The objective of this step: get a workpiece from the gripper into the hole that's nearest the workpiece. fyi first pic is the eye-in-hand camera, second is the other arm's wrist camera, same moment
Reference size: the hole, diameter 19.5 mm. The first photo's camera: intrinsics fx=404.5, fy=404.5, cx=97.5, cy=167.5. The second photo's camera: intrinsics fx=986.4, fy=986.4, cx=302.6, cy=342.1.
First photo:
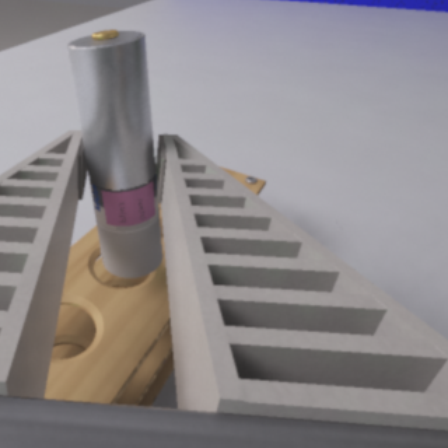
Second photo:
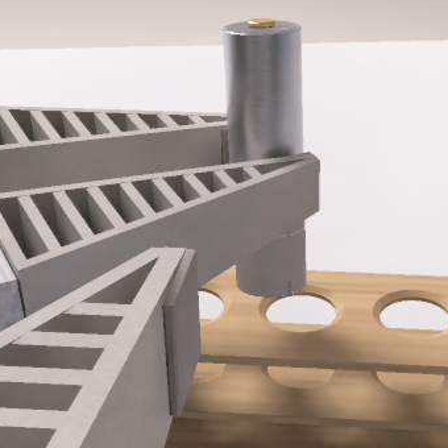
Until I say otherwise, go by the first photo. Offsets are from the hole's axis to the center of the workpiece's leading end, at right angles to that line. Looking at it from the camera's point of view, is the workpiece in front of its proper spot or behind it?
front

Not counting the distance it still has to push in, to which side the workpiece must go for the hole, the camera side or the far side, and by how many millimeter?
To the far side, 10.1 mm.

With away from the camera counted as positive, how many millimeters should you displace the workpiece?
10.1 mm

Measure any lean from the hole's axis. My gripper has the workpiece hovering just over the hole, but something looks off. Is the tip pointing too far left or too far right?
Too far right.

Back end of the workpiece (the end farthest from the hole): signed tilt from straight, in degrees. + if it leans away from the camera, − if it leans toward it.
3°

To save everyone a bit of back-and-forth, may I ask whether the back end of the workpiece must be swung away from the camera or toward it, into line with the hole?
Toward

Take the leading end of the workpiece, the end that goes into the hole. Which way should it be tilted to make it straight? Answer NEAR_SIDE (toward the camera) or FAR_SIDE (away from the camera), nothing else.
FAR_SIDE

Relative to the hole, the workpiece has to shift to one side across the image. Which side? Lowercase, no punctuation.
left
